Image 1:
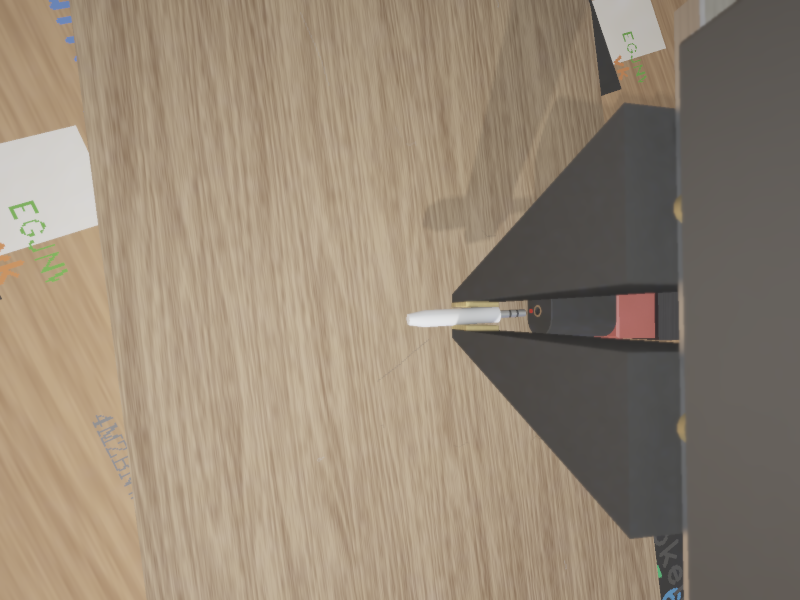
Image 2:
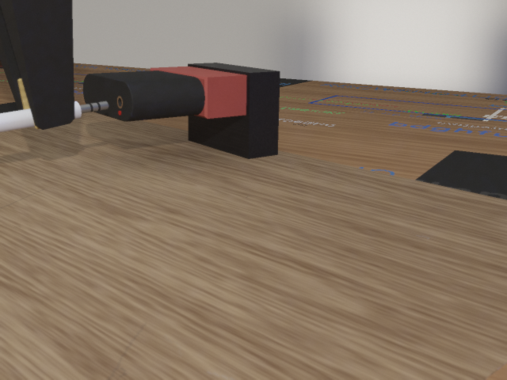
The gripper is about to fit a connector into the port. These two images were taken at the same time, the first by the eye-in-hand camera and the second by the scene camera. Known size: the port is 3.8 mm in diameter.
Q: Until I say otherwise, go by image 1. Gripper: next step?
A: Tilt the connector's rear end 3° up in the image and 4° toward the camera, pivoting on its leading end. Shift the connector 0.9 mm up in the image and 0.6 mm toward the camera. Then guide it straight in.
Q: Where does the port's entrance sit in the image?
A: (537, 310)
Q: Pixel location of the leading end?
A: (525, 312)
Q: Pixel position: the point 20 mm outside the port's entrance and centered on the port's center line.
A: (499, 310)
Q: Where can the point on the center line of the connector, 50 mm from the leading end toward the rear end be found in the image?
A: (419, 318)
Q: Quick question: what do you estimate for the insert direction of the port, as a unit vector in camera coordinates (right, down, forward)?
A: [0.94, 0.02, 0.33]
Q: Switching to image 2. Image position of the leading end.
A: (107, 104)
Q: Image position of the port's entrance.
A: (119, 102)
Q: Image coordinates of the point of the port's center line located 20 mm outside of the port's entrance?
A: (76, 105)
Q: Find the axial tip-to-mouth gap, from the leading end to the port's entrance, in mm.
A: 6.3 mm
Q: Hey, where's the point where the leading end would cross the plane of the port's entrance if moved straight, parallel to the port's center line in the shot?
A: (120, 103)
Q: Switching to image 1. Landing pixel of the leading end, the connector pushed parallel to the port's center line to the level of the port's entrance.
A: (536, 312)
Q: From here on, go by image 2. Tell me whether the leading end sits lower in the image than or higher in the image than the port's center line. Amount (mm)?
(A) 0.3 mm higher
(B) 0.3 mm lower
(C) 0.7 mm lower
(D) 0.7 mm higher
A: C
